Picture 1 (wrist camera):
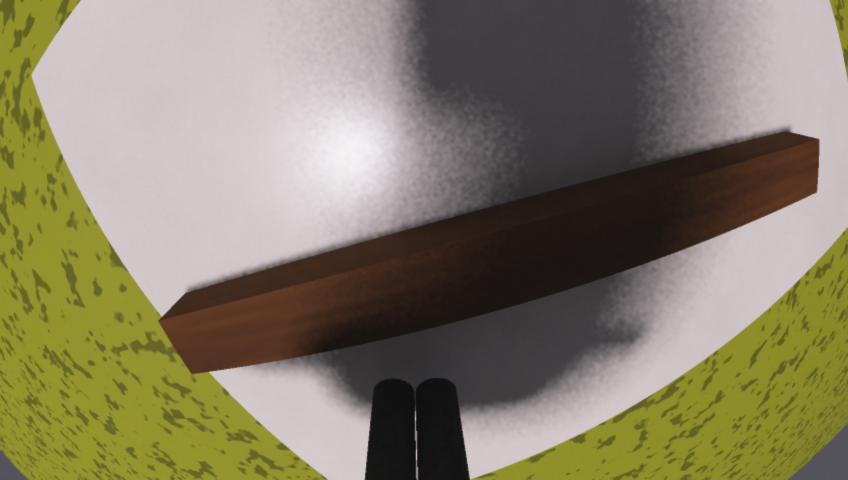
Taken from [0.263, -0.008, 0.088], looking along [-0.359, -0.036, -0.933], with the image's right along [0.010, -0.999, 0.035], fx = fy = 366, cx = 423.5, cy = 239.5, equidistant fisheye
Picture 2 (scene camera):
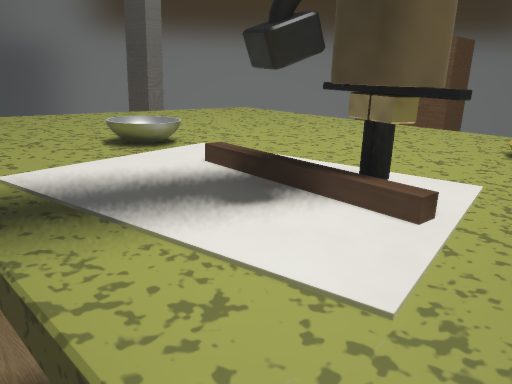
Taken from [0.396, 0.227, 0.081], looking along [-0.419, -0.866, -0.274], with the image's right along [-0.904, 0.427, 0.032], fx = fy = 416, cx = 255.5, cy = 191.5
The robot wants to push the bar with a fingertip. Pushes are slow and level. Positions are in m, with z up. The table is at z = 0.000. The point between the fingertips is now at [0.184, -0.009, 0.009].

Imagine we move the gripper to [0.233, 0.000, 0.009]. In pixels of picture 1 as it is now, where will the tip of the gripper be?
[378, 237]

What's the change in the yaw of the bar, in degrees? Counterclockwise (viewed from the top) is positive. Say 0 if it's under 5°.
-15

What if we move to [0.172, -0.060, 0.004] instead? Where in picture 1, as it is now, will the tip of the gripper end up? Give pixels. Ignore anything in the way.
[564, 396]
